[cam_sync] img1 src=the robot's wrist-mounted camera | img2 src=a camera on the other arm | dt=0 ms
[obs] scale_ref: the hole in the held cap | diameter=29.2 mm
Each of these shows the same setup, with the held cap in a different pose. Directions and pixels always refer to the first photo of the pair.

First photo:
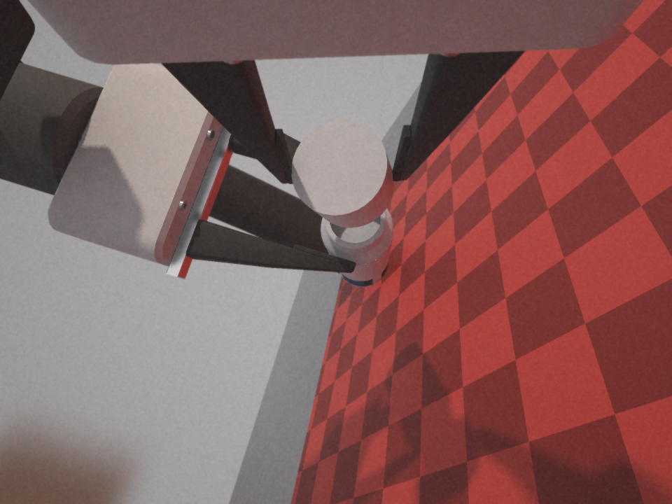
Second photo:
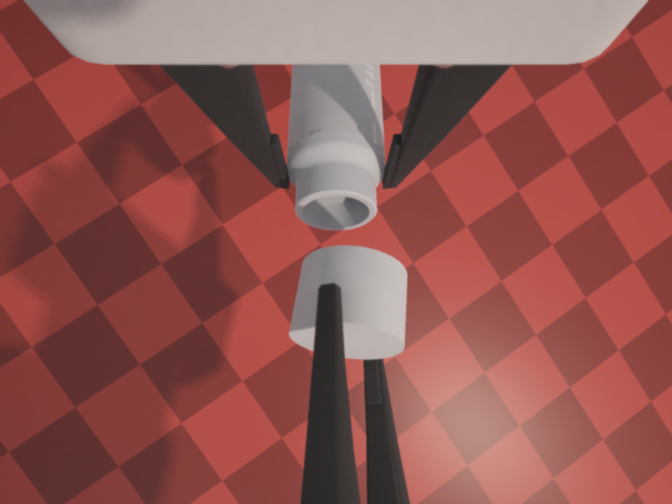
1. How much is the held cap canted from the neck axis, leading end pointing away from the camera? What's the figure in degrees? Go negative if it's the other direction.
3

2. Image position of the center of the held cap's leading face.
(352, 186)

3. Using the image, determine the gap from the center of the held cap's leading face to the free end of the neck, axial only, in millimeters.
22 mm

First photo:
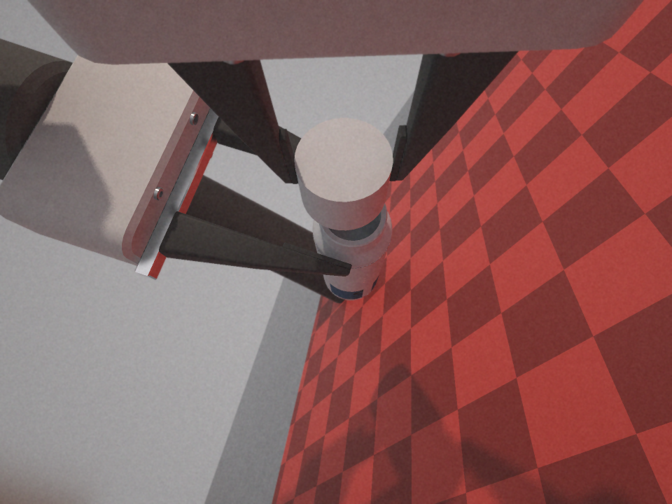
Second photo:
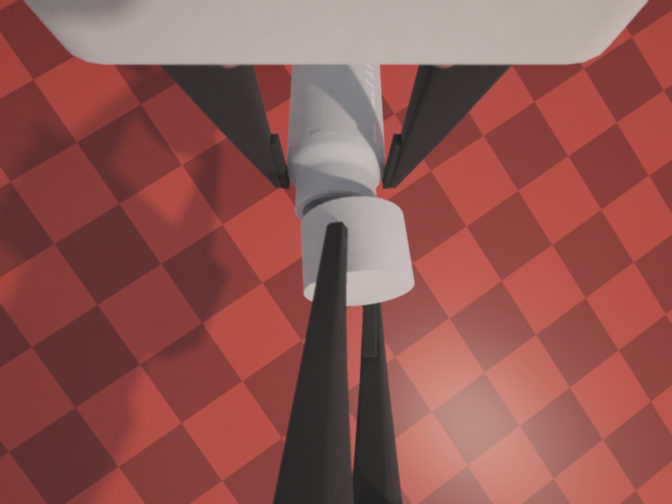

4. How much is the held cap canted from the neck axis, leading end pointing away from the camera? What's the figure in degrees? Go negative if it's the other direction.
-4

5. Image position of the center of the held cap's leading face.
(343, 192)

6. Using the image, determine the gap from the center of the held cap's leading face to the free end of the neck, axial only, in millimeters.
6 mm

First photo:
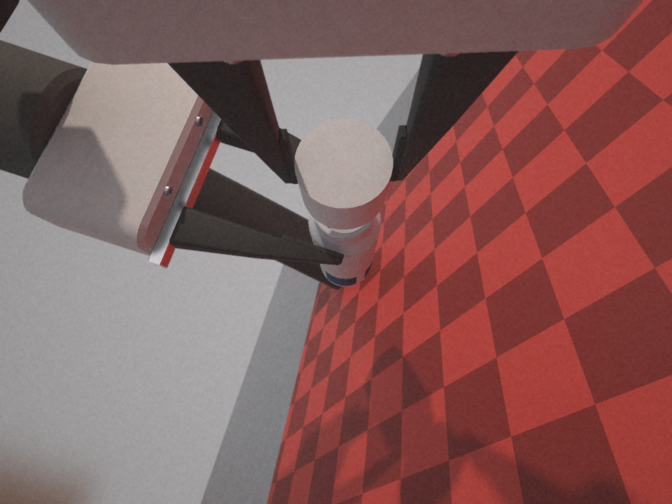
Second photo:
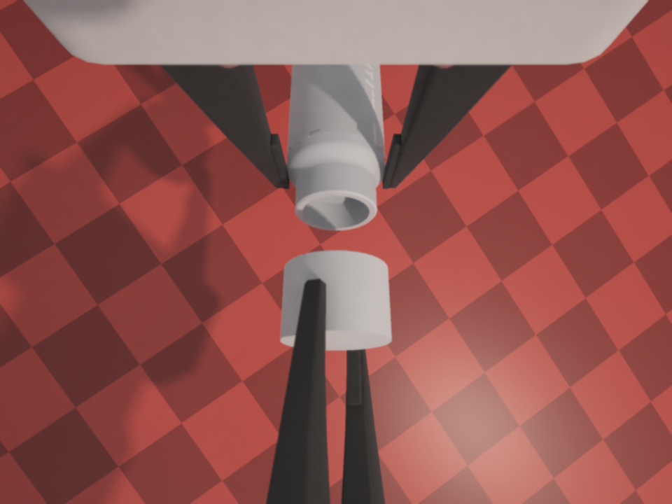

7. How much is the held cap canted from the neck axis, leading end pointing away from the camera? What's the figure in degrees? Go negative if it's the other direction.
0

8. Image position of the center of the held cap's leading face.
(344, 189)

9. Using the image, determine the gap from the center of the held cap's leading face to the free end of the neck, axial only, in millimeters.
20 mm

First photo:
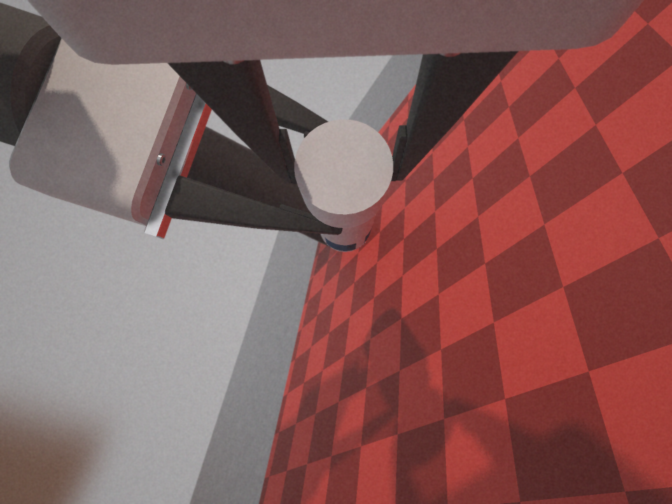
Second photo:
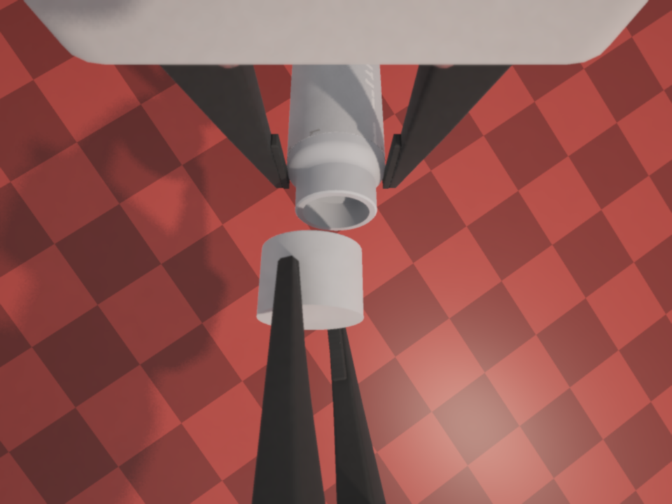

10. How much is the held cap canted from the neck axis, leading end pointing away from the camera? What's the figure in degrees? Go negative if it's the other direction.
0

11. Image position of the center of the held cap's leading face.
(344, 186)

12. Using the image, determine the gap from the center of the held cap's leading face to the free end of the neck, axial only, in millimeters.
13 mm

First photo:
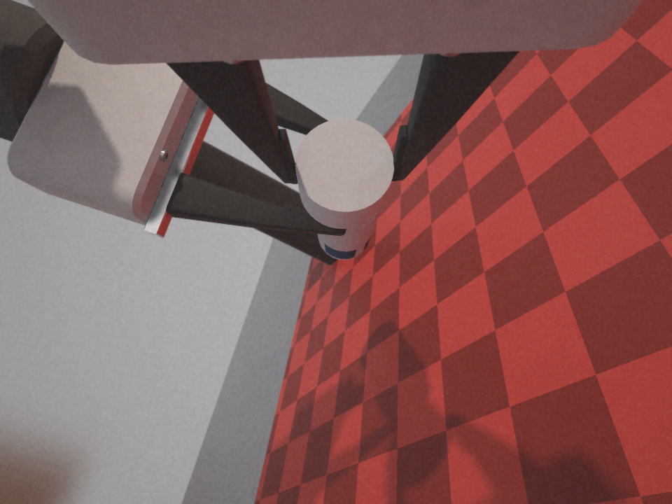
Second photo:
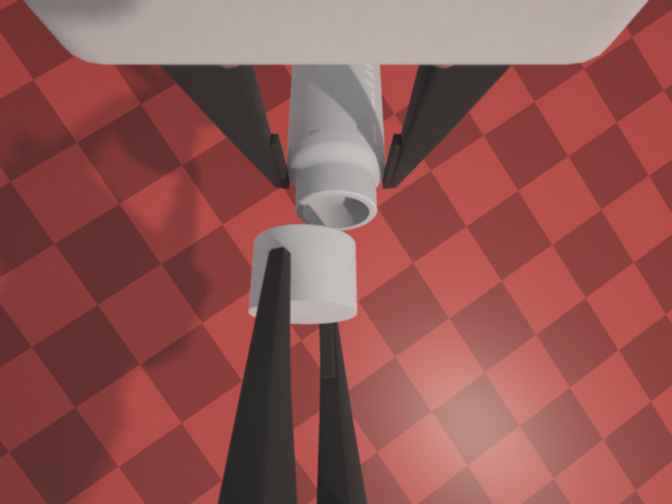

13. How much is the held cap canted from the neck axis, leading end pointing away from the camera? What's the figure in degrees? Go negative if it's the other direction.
0

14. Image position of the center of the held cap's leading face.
(341, 188)

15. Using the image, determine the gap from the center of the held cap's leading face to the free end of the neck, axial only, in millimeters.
12 mm
